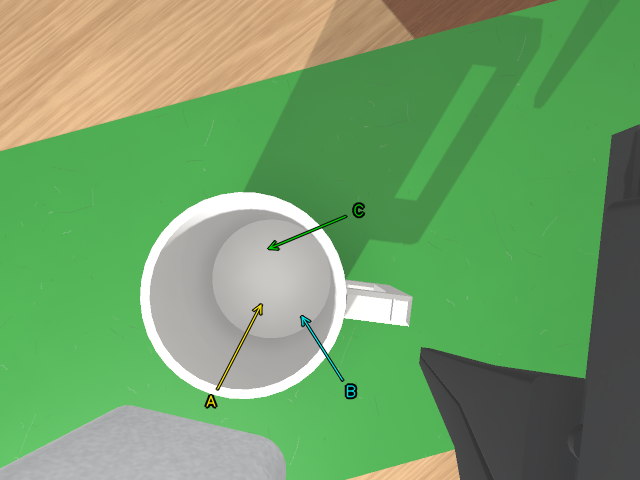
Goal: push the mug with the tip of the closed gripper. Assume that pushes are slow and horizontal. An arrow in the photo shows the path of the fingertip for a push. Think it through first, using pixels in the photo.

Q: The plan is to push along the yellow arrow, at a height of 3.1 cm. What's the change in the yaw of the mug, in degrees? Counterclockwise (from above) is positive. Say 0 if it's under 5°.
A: Center of mass: [275, 285]
Path: [217, 389] to [260, 305]
Looking along the push, its line passes 0.2 cm left of the center of mass.
That leaves almost no lever to turn it.
Answer: 0
